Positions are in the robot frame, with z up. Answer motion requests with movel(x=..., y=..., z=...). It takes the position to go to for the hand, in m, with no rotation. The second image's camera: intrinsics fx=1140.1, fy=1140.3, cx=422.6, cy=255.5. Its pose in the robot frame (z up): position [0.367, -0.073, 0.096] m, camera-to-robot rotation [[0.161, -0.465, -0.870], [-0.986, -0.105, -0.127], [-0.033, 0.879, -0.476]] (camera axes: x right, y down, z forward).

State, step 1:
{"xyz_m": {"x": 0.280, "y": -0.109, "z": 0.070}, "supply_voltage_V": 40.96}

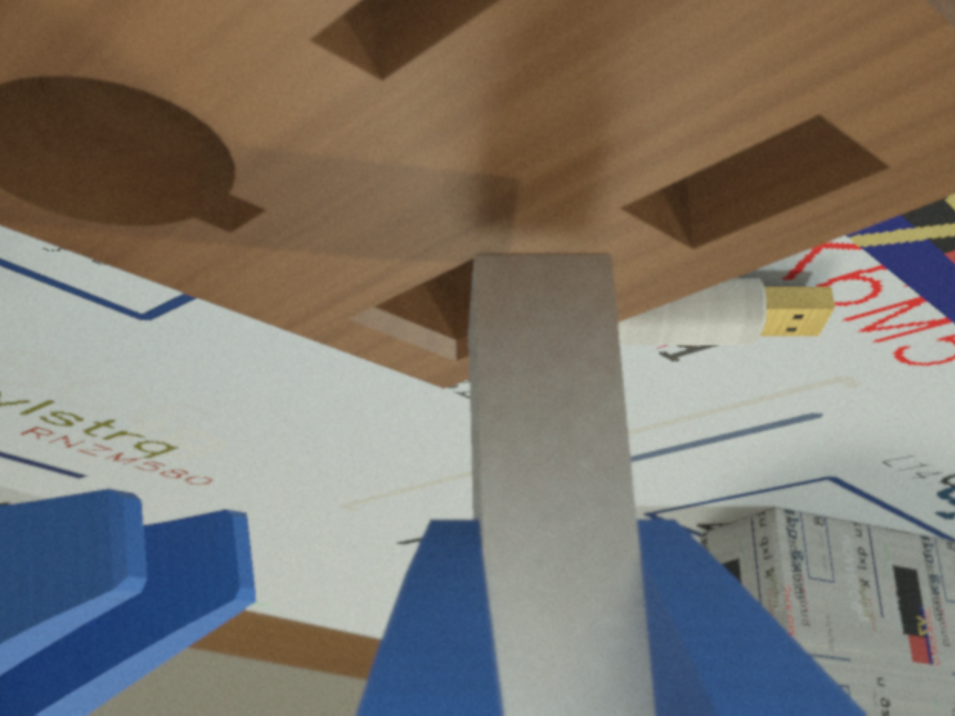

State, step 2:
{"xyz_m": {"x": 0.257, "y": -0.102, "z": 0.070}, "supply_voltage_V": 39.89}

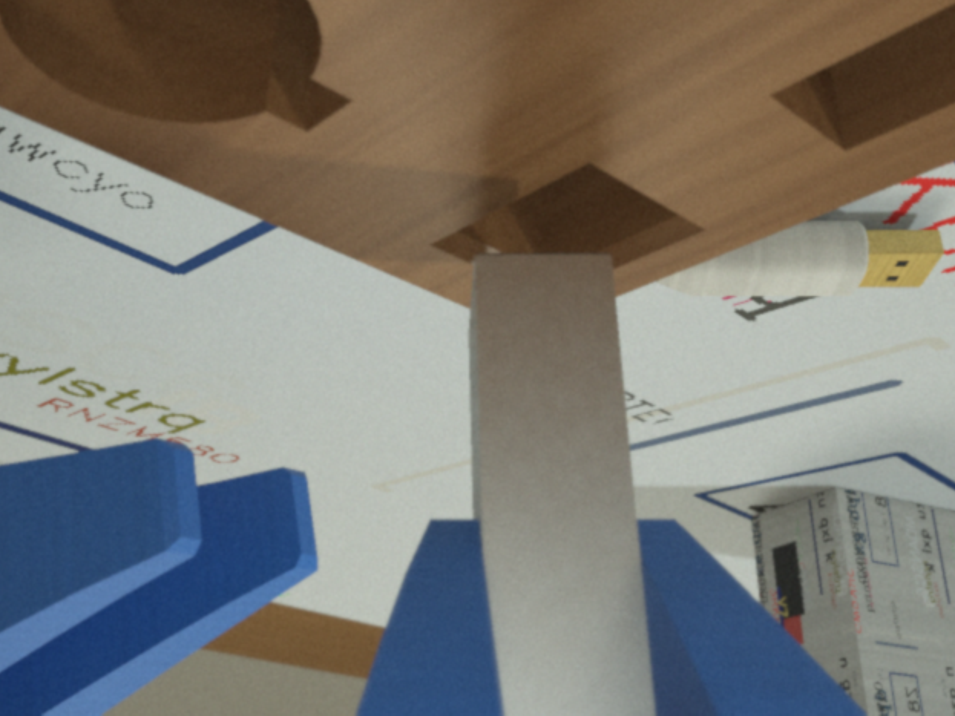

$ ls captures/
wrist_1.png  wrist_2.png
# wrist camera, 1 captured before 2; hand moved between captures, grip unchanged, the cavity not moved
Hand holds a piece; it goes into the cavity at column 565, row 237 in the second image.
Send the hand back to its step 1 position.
movel(x=0.280, y=-0.109, z=0.070)
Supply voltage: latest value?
39.89 V
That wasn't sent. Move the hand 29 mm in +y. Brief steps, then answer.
Now at {"x": 0.257, "y": -0.102, "z": 0.070}
Move by {"x": 0.000, "y": 0.029, "z": 0.000}
x: 0.257 + 0.000 = 0.257
y: -0.102 + 0.029 = -0.073
z: 0.070 + 0.000 = 0.070
Answer: movel(x=0.257, y=-0.073, z=0.070)
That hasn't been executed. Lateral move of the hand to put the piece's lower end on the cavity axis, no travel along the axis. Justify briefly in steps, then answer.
Now at {"x": 0.257, "y": -0.102, "z": 0.070}
Move by {"x": -0.001, "y": -0.004, "z": 0.000}
x: 0.257 - 0.001 = 0.256
y: -0.102 - 0.004 = -0.106
z: 0.070 + 0.000 = 0.070
Answer: movel(x=0.256, y=-0.106, z=0.070)
